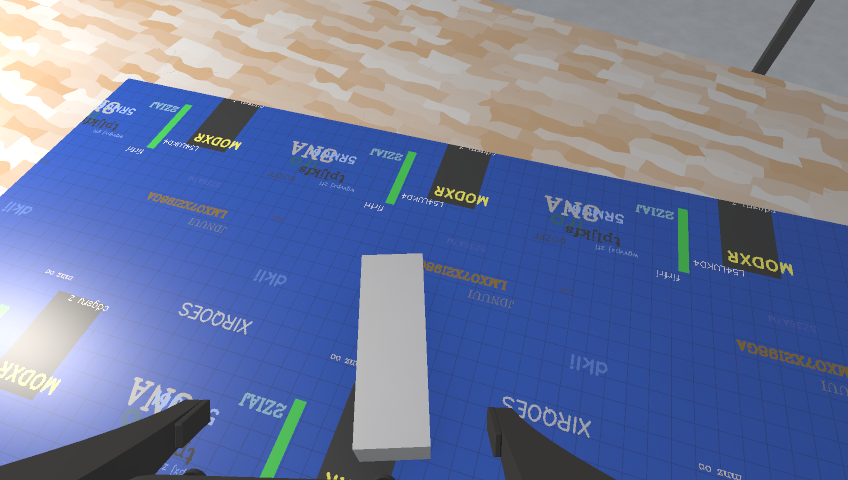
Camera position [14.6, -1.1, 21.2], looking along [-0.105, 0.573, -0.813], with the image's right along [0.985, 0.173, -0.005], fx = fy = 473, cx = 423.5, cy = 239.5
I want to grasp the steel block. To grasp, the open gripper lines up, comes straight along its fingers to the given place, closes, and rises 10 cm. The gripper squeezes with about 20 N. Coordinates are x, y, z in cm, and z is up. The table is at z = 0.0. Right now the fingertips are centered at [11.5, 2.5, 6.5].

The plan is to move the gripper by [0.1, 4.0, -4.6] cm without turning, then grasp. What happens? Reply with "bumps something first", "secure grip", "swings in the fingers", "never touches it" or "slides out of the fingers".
secure grip

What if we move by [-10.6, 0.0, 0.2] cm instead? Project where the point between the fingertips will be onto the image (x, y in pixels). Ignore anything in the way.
[31, 354]

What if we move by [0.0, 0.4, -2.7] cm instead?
[361, 422]

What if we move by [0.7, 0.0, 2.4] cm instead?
[359, 391]

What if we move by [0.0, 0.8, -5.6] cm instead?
[372, 431]
